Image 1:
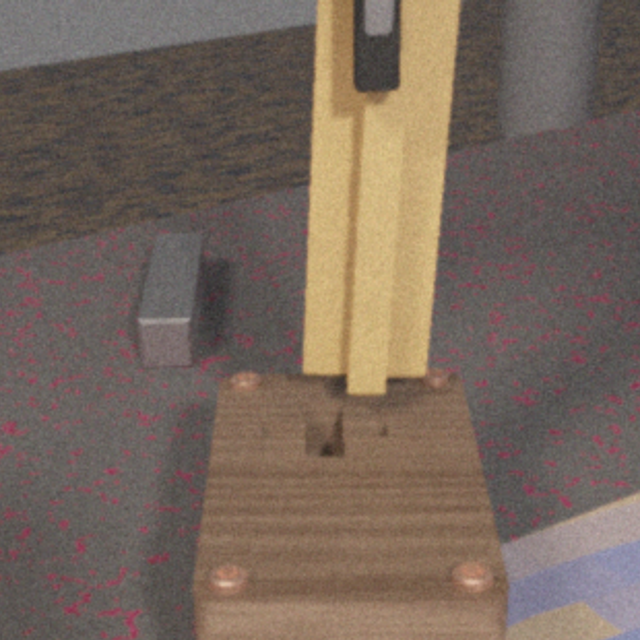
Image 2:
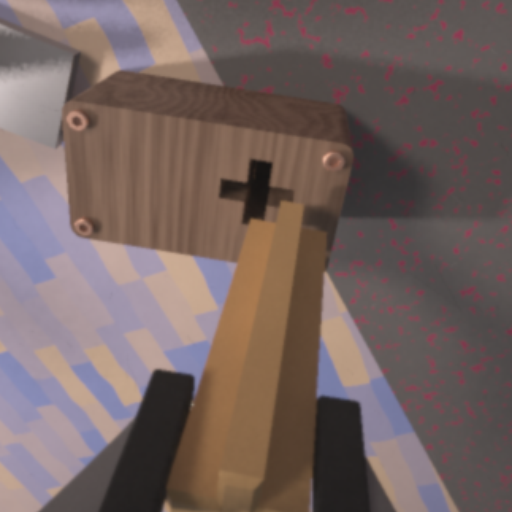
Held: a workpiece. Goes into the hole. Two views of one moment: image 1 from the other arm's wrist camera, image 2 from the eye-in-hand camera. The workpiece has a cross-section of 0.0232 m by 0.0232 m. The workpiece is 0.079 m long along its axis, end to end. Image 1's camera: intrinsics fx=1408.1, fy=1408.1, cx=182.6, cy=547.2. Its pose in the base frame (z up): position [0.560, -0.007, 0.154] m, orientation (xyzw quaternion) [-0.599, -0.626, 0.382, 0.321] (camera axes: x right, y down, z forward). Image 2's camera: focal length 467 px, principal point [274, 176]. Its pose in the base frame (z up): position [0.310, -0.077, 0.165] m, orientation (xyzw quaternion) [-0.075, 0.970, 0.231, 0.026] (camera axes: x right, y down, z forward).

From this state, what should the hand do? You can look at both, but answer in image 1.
Tilt the workpiece's back end 3 degrees to the left and 2 degrees further from the camera, pivoting on its tip. Move the workpiece 7.4 mm to the left and 11.5 mm nearer to the camera. Then slide it straight in.
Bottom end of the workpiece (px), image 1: [363, 372]
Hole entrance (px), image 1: [324, 429]
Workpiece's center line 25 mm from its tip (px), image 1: [371, 248]
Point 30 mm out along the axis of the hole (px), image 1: [323, 277]
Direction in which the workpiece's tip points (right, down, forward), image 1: [0.01, 0.84, 0.54]
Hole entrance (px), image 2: [256, 194]
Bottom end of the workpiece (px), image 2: [287, 232]
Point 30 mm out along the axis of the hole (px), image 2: [242, 250]
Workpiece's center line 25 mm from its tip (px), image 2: [277, 288]
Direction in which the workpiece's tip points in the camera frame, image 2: [0.13, -0.48, 0.87]
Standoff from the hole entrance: 6.7 mm
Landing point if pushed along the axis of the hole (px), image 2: [289, 220]
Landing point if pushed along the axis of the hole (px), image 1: [362, 403]
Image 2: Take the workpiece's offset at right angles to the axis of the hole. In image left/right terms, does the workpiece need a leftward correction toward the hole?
Yes
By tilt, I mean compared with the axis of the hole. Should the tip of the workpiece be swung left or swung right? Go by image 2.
It should be swung left.
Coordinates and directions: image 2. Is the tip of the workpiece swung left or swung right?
It's swung right.
